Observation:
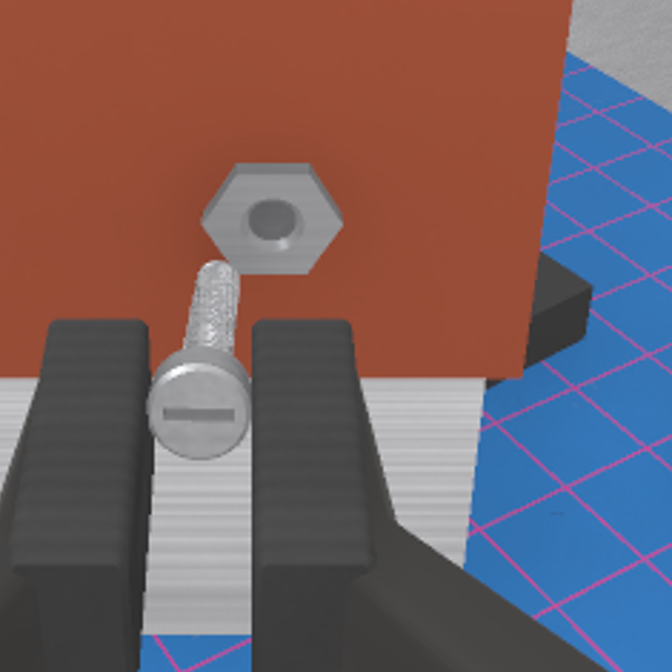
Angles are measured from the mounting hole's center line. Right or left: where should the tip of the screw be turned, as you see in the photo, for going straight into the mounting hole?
left
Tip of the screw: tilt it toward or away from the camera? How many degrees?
Toward, 17°
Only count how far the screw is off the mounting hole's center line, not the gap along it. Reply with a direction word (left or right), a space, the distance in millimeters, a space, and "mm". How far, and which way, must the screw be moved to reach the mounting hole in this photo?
right 5 mm
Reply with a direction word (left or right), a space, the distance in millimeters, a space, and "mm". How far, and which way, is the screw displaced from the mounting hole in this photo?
left 5 mm
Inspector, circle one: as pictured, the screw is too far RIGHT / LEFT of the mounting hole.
Left
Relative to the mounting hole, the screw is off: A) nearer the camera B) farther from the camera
B
